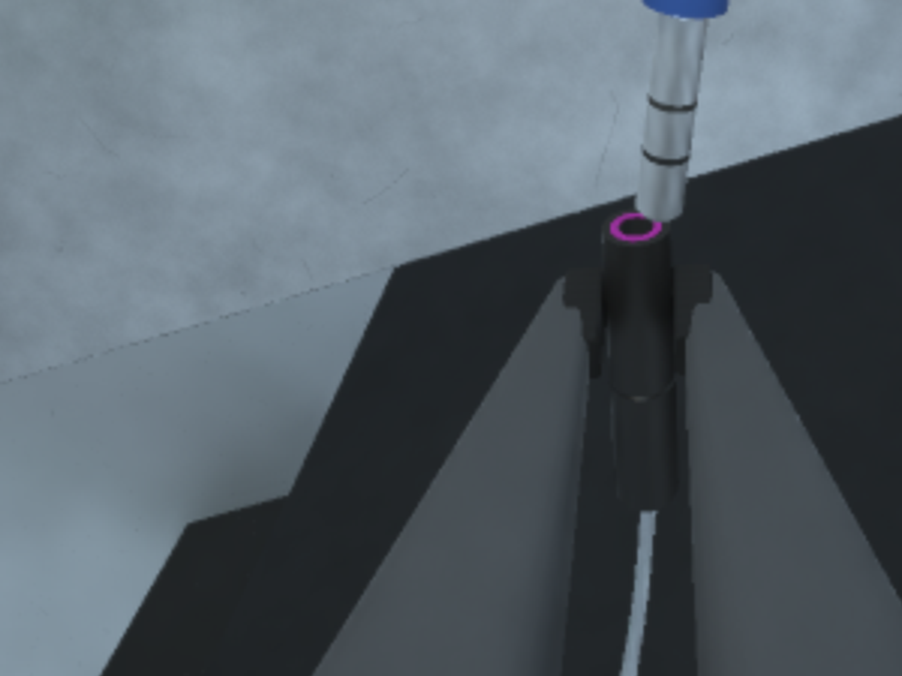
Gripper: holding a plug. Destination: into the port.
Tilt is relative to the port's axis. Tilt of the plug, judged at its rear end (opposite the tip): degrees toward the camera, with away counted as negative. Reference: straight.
4°
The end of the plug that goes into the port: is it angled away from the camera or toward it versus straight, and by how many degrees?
Away from the camera, 4°
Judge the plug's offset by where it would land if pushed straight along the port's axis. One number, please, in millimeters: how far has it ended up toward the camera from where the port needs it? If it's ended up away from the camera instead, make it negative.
+34 mm
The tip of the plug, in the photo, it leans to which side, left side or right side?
left
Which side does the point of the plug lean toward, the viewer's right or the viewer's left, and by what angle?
The viewer's left, 8°
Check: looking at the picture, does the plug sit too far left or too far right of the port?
Too far right
